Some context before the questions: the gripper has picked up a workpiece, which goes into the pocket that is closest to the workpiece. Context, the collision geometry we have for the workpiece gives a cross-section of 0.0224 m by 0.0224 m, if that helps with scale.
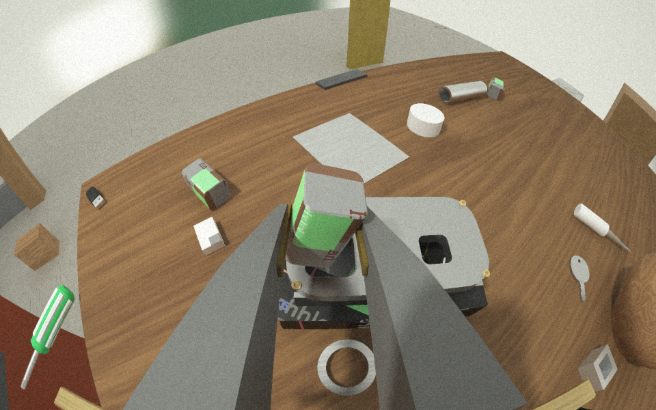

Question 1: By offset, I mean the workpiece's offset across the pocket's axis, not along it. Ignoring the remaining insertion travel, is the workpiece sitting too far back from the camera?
No.

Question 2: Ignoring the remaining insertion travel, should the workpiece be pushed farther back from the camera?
Yes.

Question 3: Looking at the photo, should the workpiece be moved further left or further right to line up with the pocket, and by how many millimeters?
Further right, 9.9 mm

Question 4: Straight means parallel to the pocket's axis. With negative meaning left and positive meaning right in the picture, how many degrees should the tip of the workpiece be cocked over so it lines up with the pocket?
16.0°
